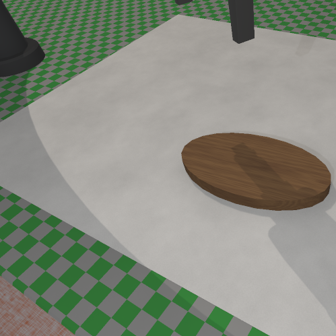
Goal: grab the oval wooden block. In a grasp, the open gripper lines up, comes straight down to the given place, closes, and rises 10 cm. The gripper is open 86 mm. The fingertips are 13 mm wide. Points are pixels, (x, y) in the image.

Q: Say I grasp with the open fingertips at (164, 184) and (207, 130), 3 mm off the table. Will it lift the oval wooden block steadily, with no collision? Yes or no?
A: No
